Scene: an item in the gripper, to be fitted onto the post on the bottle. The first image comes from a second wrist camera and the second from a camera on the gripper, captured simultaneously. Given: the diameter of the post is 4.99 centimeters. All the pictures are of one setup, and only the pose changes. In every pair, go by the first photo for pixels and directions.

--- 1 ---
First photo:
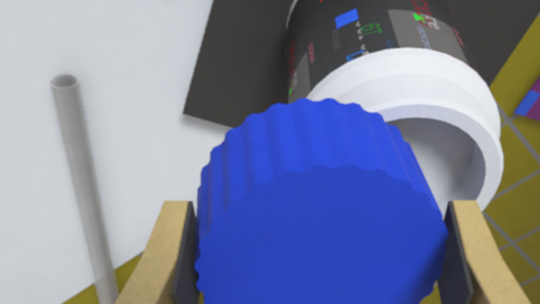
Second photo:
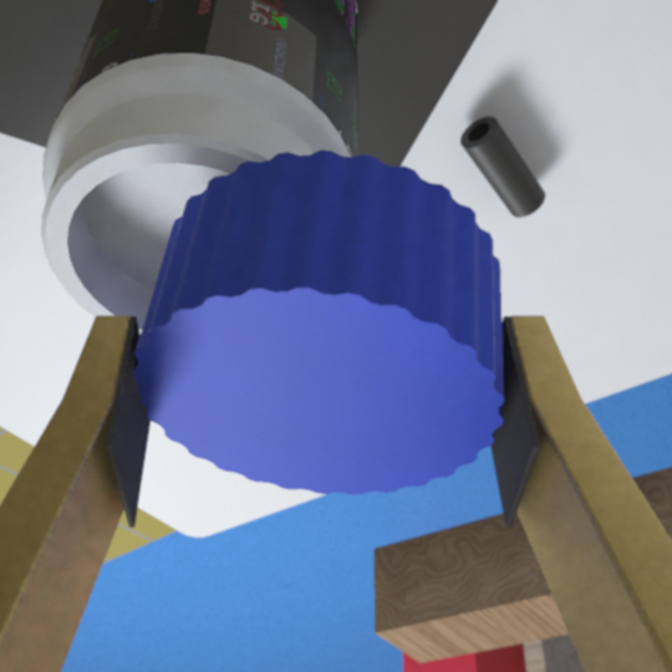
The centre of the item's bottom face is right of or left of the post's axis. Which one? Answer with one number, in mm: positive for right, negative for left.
-23.4
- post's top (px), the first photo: (403, 185)
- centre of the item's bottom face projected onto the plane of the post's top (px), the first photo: (308, 188)

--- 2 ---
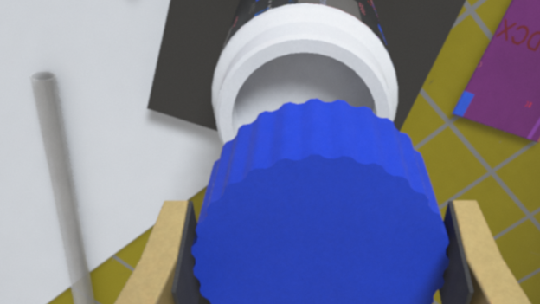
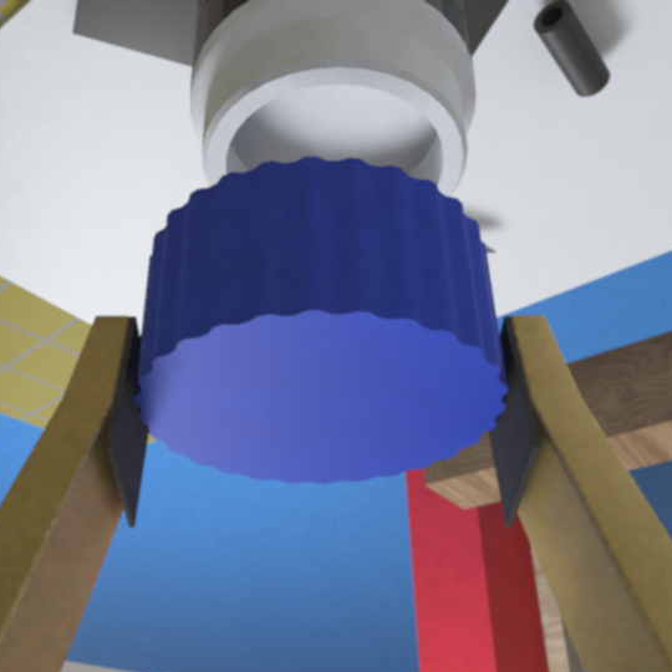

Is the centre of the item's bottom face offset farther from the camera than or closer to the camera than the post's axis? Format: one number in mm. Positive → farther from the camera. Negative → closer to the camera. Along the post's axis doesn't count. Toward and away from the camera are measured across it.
+6.7

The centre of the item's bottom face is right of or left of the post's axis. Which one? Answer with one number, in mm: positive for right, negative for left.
+3.7
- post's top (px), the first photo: (304, 124)
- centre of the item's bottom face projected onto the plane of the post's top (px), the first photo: (317, 145)

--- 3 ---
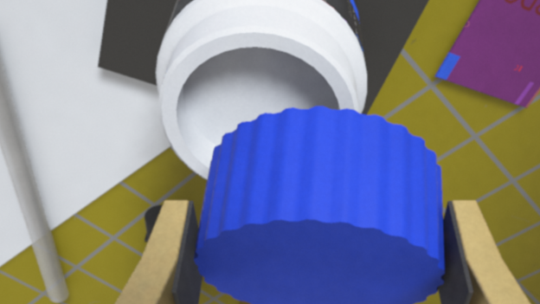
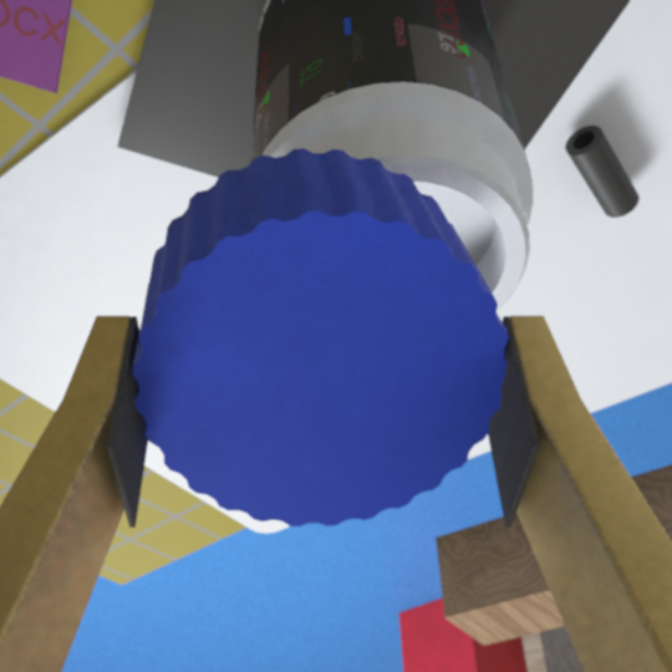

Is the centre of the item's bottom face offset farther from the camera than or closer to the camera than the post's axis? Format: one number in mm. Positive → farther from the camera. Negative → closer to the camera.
+5.1

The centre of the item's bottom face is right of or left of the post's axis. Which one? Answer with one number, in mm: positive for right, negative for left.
+16.4
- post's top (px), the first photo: (259, 122)
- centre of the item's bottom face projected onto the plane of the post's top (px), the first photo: (323, 141)

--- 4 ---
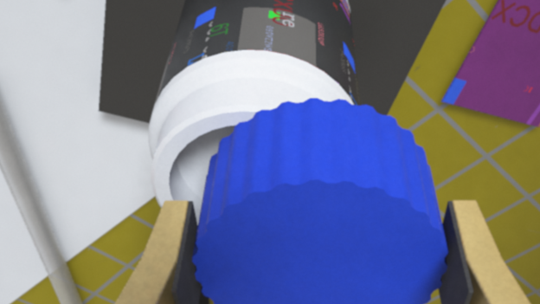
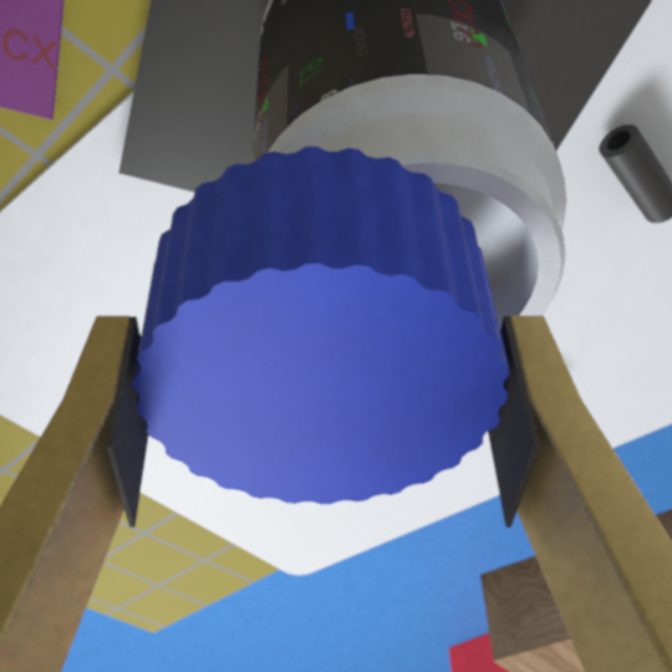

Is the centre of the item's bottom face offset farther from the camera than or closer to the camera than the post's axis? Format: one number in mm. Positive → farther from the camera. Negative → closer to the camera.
-1.1

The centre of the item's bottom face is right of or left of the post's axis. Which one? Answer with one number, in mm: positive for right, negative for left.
+15.8
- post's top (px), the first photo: (253, 191)
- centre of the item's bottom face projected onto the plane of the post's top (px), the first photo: (318, 190)
